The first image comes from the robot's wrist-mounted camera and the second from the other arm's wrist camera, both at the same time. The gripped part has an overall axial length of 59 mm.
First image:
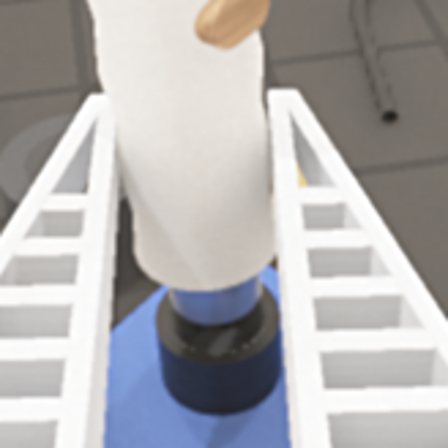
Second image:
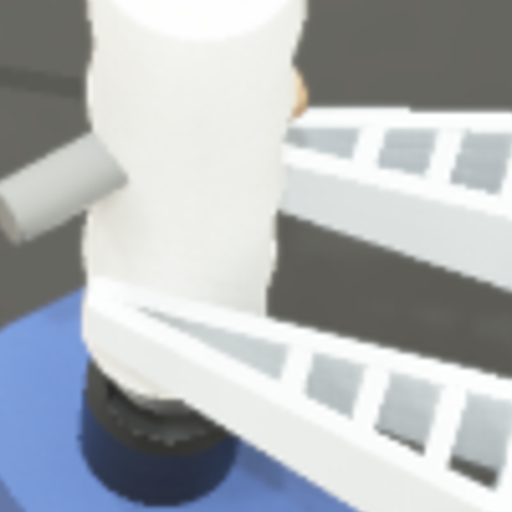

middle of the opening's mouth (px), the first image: [217, 315]
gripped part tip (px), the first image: [216, 292]
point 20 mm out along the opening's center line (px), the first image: [207, 178]
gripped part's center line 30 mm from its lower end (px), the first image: [180, 61]
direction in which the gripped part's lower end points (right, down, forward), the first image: [0.10, 0.80, 0.59]
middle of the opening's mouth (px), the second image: [166, 385]
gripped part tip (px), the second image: [170, 363]
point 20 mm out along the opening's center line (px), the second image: [188, 257]
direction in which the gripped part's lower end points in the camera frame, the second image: [0.06, 0.50, 0.87]
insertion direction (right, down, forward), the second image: [0.01, 0.53, 0.85]
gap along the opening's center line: 3.6 mm
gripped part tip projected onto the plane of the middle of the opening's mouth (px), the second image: [166, 385]
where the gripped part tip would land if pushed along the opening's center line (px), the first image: [217, 315]
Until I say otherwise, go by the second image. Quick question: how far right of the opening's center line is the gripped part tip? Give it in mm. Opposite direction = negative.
0.0
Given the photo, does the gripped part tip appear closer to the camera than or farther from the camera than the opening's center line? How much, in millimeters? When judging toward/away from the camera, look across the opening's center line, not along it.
0.0 mm
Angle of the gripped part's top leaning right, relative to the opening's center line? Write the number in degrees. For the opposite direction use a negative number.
-3
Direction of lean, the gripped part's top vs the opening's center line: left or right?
left
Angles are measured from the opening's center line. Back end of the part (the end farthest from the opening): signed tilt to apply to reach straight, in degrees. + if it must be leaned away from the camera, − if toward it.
3°
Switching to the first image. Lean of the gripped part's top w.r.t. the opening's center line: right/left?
left
